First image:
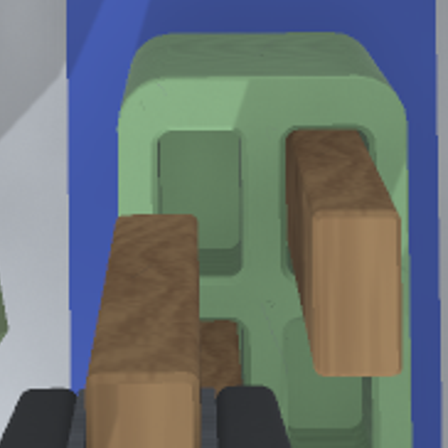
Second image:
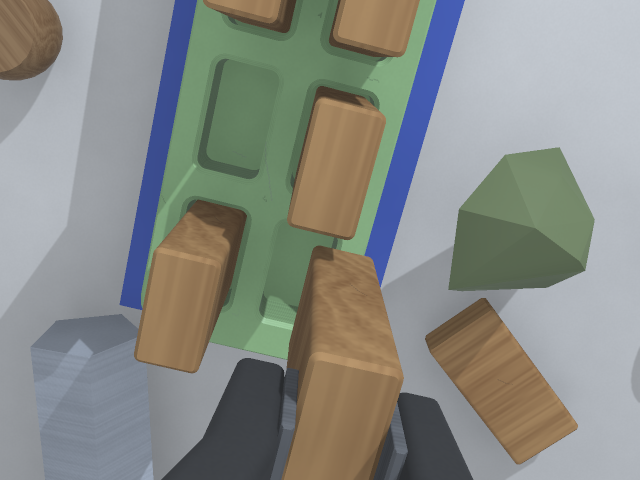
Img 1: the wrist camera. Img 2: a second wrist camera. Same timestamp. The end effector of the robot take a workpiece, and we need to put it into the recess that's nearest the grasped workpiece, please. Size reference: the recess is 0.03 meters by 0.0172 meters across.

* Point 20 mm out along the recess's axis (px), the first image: (200, 243)
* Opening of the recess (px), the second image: (297, 277)
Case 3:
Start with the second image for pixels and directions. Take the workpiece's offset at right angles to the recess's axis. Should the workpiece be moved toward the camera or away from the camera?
away from the camera
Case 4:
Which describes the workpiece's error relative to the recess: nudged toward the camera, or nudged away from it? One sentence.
It's nudged toward the camera.
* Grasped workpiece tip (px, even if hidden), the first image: (158, 289)
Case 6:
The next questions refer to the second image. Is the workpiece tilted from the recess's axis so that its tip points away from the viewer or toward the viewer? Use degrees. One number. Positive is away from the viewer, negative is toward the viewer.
0
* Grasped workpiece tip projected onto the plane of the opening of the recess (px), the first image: (162, 231)
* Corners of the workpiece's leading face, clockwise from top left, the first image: (120, 218), (192, 217), (195, 361), (123, 362)
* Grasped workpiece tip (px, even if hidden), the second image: (330, 303)
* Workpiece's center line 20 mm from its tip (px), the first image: (154, 341)
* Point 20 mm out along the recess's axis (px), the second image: (295, 302)
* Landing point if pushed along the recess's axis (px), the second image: (328, 267)
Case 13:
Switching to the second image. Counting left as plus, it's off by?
-8.8 mm
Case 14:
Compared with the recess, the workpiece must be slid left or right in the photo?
Left
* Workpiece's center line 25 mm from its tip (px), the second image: (332, 347)
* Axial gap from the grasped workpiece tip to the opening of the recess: 28.5 mm
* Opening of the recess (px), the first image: (200, 205)
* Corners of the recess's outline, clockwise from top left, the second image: (280, 220), (340, 235), (314, 331), (256, 317)
